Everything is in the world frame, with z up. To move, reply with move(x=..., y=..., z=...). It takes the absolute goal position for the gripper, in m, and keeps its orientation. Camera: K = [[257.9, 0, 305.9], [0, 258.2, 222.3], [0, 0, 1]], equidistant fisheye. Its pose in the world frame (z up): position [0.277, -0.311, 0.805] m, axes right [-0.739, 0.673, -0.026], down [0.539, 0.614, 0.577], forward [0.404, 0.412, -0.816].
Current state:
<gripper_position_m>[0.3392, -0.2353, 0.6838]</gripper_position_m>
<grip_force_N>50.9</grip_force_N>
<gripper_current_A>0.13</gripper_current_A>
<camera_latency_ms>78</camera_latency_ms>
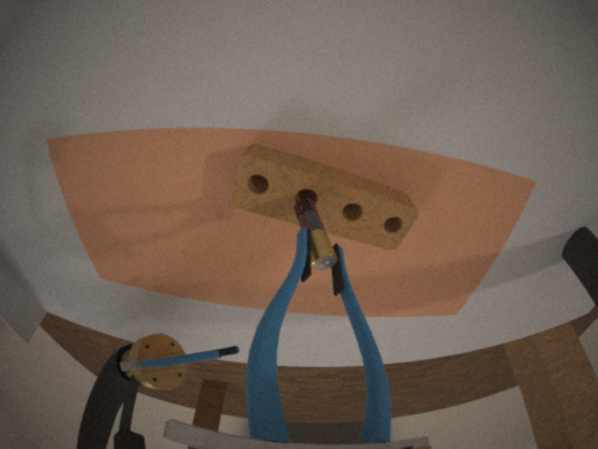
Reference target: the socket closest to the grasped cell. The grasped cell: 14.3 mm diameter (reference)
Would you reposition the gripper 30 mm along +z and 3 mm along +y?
move(x=0.3392, y=-0.2323, z=0.7138)
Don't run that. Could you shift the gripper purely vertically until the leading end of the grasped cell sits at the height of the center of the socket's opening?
move(x=0.3392, y=-0.2353, z=0.6788)
